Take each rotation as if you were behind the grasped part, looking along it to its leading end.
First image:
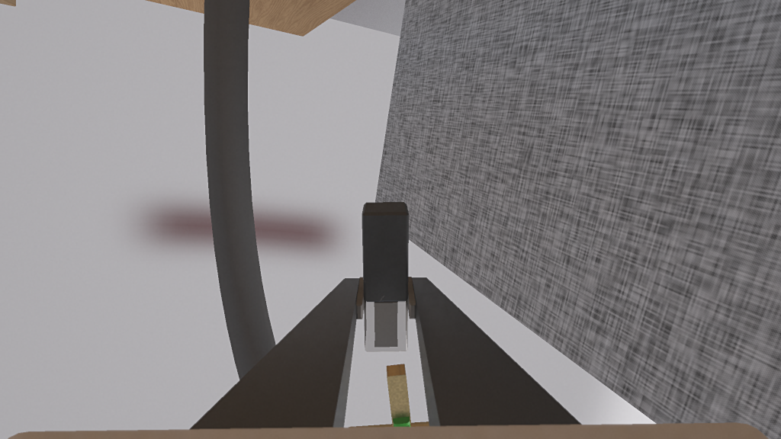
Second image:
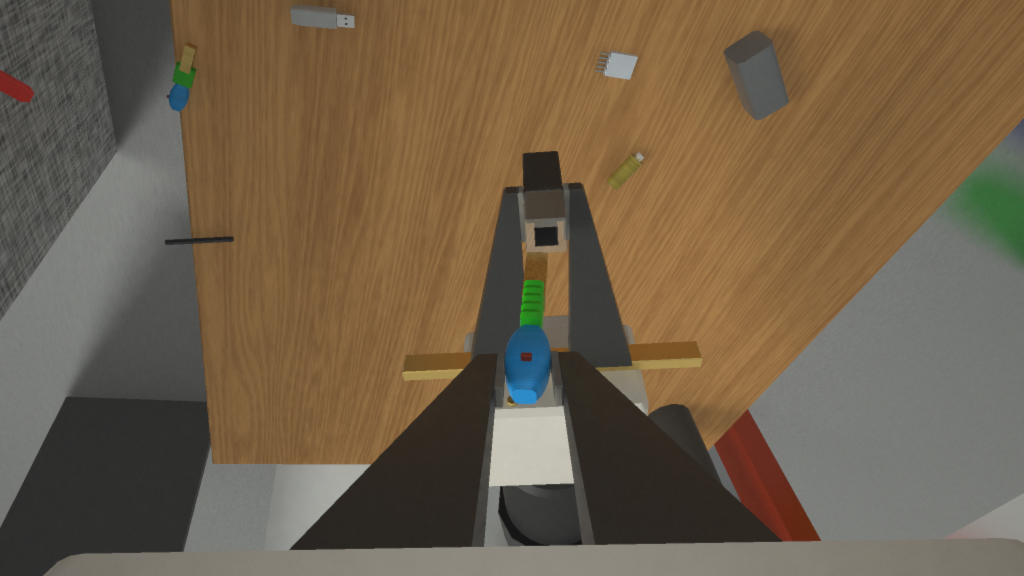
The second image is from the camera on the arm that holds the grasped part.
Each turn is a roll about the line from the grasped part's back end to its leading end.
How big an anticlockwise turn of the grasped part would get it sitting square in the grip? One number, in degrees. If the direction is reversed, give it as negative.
0
